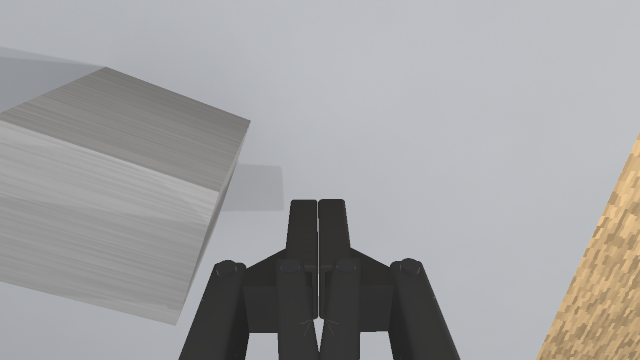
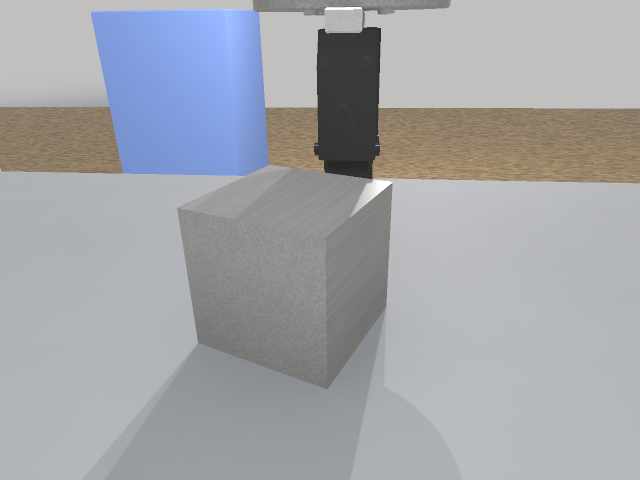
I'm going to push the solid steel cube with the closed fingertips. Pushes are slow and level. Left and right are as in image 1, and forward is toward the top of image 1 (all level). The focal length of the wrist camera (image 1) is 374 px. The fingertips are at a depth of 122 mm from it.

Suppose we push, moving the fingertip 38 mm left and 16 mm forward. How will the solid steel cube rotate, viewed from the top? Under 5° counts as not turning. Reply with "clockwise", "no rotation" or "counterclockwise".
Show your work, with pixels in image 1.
The push goes from [317, 223] to [192, 179].
In image 1, it goes mostly left.
The center of mass is at [139, 189]. Projected to the push's height, it's at [144, 183].
The push's line passes above the center of mass.
Pushing left, above the center of mass, turns it counterclockwise.
Answer: counterclockwise

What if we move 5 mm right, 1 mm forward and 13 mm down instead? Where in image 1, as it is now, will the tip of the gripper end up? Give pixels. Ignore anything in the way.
[331, 198]

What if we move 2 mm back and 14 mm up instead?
[318, 255]
